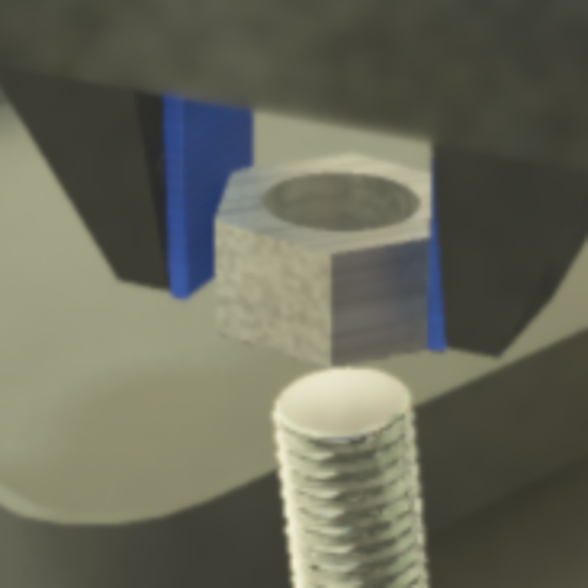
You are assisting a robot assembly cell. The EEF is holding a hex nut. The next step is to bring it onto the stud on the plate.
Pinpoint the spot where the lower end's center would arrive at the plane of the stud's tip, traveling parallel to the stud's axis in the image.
(349,395)

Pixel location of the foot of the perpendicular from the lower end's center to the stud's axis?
(334,317)

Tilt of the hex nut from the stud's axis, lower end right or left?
left

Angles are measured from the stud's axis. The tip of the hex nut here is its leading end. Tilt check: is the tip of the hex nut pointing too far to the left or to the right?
left

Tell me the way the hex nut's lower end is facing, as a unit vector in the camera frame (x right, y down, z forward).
[-0.08, 0.89, 0.46]

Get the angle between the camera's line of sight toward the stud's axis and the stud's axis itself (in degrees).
60°

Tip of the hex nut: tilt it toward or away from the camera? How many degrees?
Away, 2°

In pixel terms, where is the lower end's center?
(341,312)

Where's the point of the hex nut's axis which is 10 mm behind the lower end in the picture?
(341,203)

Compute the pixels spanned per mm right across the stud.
11.7

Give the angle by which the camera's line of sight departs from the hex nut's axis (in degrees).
65°

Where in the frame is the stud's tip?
(342,399)

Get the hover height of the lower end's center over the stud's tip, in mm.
8.1 mm
